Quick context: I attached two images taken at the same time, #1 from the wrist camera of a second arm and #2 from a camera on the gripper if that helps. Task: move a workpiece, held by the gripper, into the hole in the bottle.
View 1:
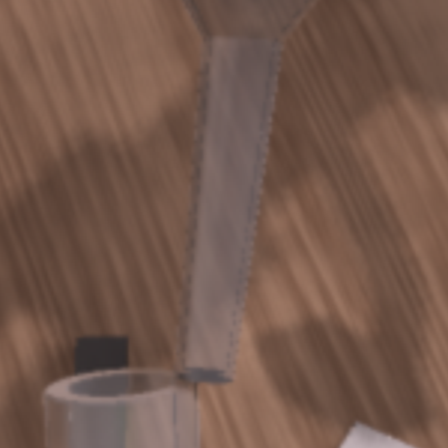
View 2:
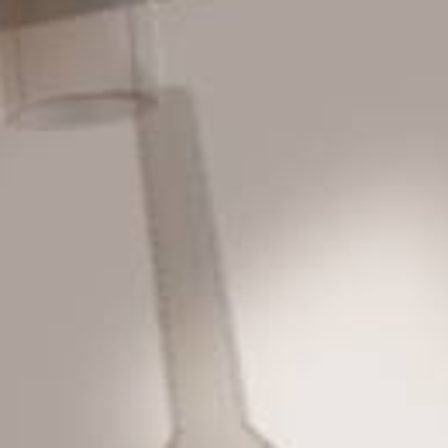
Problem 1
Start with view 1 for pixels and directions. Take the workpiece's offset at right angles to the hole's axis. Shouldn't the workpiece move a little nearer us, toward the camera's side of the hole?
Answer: No

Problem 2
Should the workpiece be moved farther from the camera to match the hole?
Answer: Yes

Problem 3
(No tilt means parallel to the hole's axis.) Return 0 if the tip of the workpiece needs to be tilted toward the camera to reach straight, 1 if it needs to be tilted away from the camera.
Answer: 1

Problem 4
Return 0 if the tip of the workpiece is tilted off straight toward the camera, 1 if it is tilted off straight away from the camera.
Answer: 0

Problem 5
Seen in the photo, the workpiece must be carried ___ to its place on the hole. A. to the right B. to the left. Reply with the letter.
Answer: B

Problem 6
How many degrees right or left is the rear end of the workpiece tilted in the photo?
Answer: 8° right.
